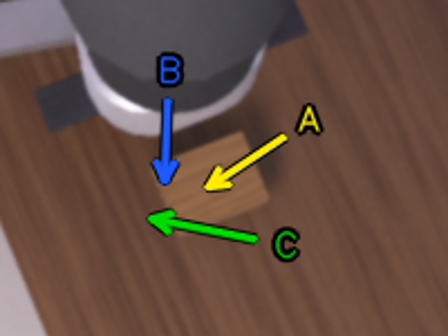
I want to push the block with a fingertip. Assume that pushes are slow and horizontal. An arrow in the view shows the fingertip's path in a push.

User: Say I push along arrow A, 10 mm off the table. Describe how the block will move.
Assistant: It slides along with almost no turn.
